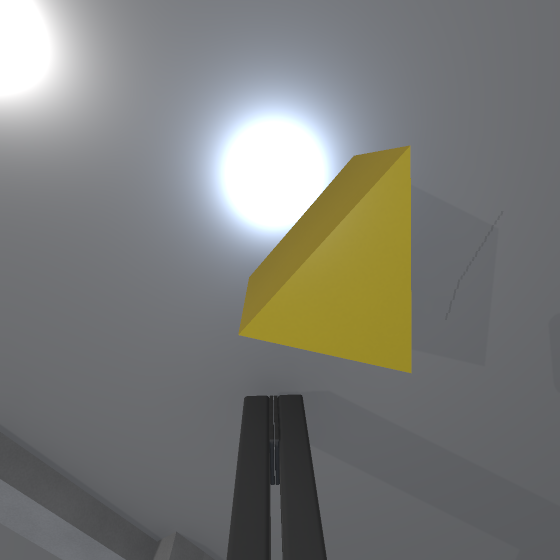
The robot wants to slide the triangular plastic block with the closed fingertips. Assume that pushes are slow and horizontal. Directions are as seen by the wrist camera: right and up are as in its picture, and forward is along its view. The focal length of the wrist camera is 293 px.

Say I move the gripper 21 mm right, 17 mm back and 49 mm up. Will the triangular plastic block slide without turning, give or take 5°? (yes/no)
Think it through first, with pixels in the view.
The push goes from (273, 416) to (340, 282).
In the view, it goes mostly up.
The center of mass is at (333, 268). Projected to the push's height, it's at (327, 260).
The push's line passes right of the center of mass.
Pushing up, right of the center of mass, turns it counterclockwise.
Answer: no

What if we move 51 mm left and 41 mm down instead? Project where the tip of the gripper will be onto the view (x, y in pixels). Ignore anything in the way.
(133, 527)

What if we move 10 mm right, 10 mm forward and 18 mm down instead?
(300, 448)

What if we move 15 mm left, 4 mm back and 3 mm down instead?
(231, 430)
